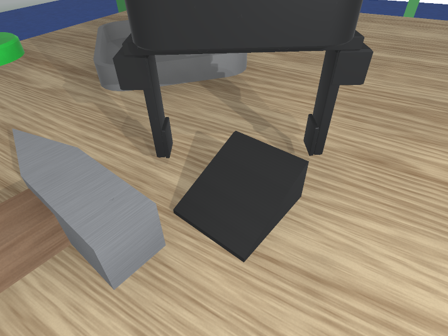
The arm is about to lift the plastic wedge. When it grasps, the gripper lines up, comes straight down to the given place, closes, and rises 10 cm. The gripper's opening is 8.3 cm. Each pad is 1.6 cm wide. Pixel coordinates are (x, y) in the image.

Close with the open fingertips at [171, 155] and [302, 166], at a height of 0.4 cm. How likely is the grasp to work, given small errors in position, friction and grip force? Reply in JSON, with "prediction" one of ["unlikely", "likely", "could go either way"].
{"prediction": "unlikely"}
